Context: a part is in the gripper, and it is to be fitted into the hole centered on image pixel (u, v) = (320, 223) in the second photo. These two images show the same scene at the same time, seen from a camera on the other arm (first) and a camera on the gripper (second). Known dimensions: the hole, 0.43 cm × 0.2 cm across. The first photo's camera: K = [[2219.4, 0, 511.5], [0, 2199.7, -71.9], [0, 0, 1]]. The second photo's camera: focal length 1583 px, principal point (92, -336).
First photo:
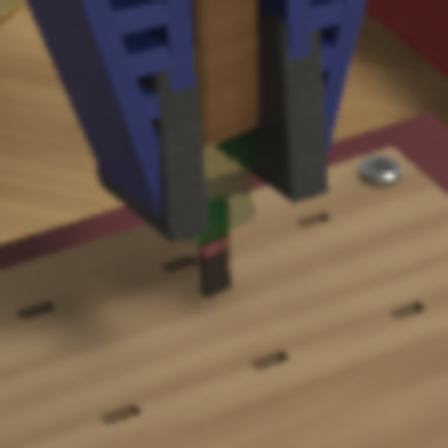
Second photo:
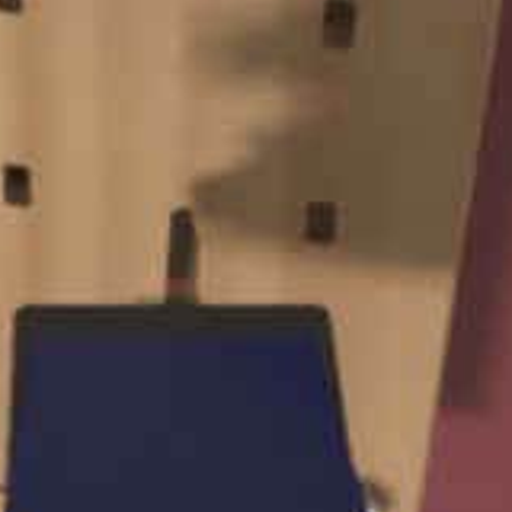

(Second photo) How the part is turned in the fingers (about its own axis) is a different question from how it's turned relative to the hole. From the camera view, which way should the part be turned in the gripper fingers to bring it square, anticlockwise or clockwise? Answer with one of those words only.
clockwise

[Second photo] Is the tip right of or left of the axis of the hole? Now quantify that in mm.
Left, 9.2 mm

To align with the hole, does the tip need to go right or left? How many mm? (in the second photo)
Right, 9.2 mm

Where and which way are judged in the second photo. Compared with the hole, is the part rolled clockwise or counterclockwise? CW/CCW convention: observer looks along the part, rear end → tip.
Counterclockwise

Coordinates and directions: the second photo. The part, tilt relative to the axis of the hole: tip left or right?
Left

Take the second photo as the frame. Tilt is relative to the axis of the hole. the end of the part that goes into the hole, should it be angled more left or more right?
right
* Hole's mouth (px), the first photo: (179, 263)
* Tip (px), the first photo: (215, 291)
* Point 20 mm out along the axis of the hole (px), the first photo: (180, 122)
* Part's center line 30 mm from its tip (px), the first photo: (208, 64)
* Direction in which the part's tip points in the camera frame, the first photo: [-0.03, 0.91, 0.41]
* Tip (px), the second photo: (185, 226)
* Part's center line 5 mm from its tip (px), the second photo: (181, 287)
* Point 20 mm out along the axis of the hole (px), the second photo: (307, 496)
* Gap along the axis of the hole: 1.9 mm
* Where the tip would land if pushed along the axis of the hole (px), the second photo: (188, 204)
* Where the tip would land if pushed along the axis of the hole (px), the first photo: (215, 304)
